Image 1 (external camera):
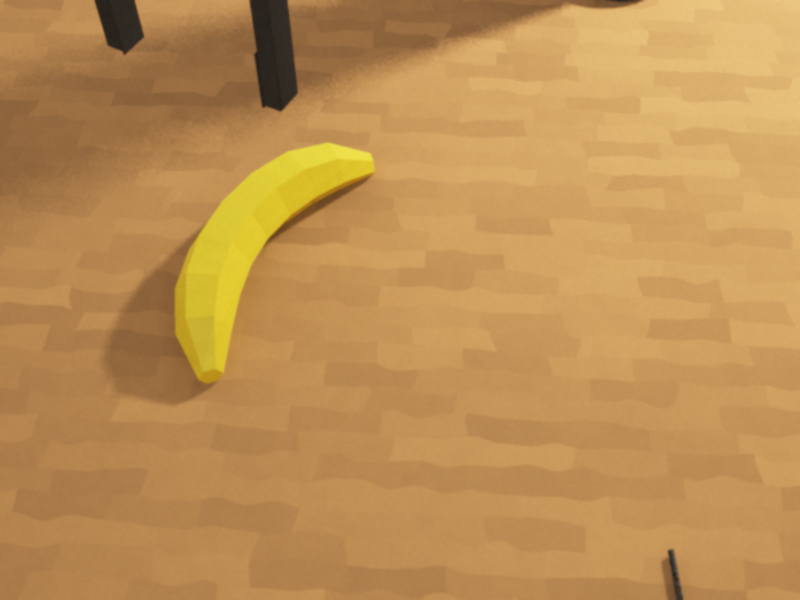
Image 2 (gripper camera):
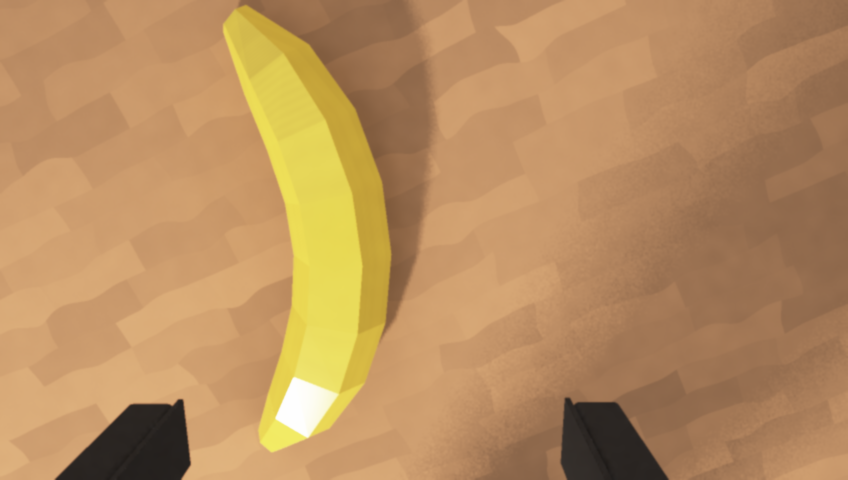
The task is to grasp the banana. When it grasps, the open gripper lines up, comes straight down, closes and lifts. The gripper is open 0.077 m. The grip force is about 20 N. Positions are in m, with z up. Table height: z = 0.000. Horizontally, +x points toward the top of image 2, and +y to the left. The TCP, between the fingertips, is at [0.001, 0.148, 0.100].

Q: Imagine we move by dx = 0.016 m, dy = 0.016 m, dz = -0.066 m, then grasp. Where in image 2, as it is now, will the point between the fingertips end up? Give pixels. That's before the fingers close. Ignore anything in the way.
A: [341, 267]

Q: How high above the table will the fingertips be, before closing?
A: 0.033 m

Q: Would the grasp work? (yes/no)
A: no

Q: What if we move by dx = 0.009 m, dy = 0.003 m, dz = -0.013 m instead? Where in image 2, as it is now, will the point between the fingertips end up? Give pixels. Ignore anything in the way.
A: [367, 360]

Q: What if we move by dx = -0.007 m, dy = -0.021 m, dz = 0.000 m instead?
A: [475, 461]

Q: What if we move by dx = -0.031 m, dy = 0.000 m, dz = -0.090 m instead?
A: [397, 366]

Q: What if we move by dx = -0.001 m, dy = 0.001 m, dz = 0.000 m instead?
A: [369, 433]

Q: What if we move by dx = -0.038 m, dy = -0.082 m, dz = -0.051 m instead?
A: [651, 445]

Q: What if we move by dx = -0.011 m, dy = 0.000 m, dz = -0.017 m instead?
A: [382, 432]

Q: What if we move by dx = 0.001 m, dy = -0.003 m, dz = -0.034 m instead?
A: [397, 355]

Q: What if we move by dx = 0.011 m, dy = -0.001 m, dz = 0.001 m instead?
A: [376, 386]
